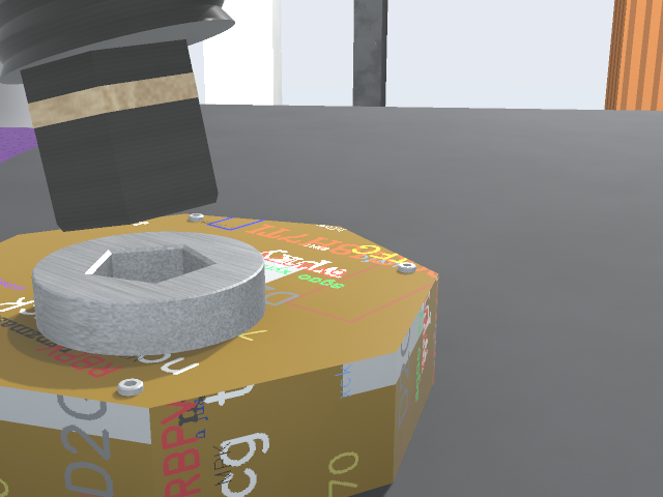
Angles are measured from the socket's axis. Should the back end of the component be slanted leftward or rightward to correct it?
It should be slanted rightward.

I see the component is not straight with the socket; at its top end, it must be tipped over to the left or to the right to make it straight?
It must be tipped to the right.

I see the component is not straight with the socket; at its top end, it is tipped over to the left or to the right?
It is tipped to the left.

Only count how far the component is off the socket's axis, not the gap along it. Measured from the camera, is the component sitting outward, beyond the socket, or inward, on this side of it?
Inward

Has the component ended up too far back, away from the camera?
No

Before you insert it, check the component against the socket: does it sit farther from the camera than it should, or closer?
Closer

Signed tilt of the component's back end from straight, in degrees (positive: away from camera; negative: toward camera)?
+10°
